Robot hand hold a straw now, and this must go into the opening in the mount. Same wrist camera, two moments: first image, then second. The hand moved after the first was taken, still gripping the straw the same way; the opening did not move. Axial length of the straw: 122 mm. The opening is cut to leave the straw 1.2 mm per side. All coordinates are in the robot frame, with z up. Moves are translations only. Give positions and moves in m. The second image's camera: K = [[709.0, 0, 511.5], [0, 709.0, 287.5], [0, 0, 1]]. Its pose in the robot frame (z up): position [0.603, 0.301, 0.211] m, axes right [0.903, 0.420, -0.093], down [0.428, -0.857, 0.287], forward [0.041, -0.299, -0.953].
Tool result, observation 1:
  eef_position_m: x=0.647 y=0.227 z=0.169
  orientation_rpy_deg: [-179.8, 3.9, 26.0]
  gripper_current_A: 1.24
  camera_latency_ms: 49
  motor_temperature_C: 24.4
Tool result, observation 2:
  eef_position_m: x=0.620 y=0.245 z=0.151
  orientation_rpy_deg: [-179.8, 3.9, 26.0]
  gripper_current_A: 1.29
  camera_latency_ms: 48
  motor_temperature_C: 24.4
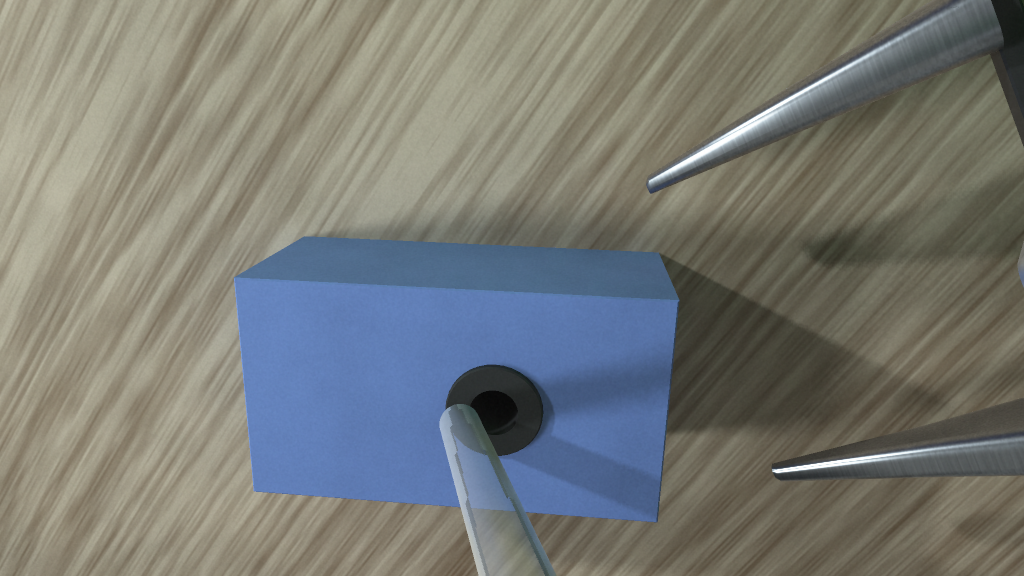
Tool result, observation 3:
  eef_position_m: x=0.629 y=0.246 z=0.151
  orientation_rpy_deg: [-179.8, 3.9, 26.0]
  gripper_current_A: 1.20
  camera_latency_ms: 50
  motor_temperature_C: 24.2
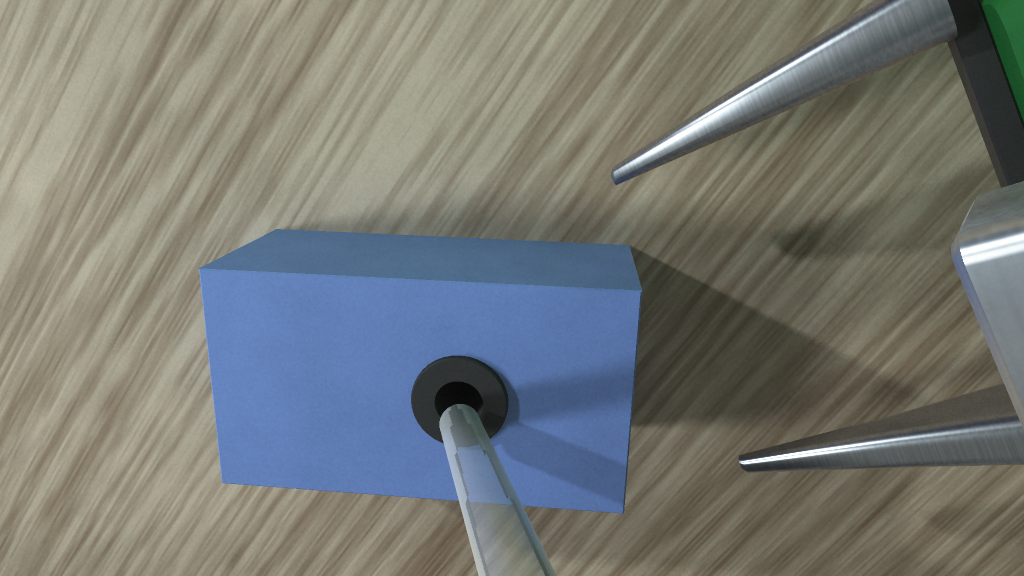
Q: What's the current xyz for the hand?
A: x=0.629 y=0.246 z=0.151
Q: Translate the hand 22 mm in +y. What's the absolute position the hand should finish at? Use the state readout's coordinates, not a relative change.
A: x=0.629 y=0.268 z=0.151
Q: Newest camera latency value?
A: 50 ms
